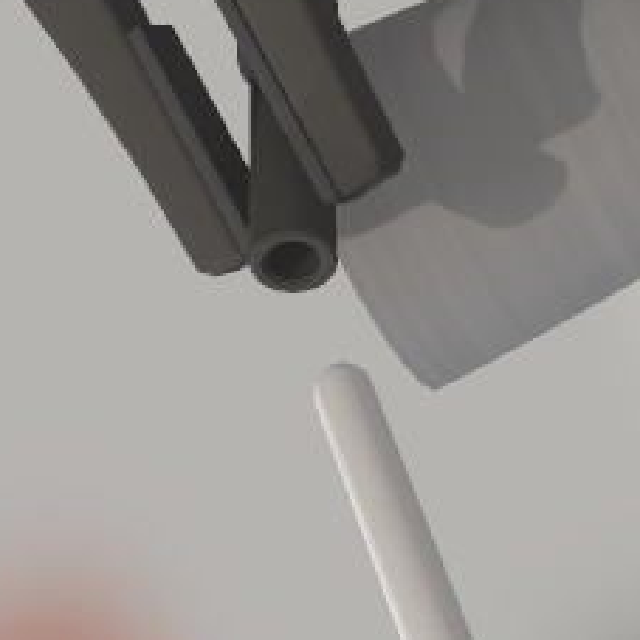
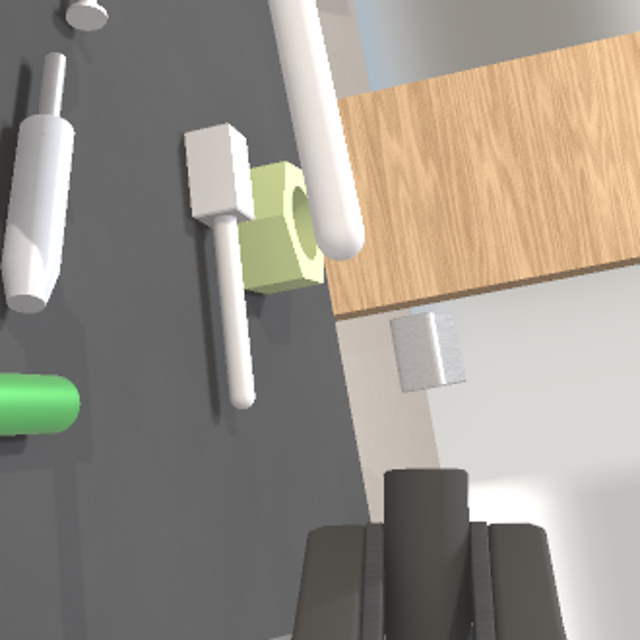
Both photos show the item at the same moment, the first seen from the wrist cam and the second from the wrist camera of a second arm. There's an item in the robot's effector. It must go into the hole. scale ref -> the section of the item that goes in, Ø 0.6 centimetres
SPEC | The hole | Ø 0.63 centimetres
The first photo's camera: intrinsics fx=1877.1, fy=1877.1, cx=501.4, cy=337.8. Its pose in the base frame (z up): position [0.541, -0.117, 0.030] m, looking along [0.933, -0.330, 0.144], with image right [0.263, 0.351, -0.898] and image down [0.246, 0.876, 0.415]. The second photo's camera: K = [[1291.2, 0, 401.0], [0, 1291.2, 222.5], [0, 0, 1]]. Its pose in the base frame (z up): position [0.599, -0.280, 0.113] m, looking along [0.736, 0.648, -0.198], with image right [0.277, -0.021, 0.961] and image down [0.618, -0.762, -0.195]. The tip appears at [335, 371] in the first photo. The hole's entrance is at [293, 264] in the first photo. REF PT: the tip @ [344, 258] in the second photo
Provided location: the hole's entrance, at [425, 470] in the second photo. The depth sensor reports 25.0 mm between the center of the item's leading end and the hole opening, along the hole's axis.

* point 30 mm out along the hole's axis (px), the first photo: [297, 471]
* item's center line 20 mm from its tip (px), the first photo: [392, 521]
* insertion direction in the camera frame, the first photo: [-0.09, -0.74, 0.67]
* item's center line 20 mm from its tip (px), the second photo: [314, 113]
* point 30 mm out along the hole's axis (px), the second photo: [421, 226]
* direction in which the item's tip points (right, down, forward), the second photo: [0.21, 0.90, -0.37]
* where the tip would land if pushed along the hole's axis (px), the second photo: [345, 469]
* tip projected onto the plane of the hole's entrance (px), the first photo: [329, 201]

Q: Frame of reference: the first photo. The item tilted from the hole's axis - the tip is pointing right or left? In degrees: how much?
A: 14 deg left

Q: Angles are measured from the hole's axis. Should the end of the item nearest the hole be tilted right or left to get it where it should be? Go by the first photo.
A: right

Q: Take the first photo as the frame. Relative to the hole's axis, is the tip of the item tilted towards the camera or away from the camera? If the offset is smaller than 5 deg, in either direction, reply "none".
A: none

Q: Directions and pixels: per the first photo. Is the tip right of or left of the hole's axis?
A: right

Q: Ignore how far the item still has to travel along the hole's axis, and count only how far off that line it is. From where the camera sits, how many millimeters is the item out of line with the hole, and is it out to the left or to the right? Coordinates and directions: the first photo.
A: 4 mm, to the right

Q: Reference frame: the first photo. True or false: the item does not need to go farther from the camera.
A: False

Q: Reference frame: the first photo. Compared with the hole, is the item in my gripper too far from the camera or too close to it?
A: It's too close to the camera.
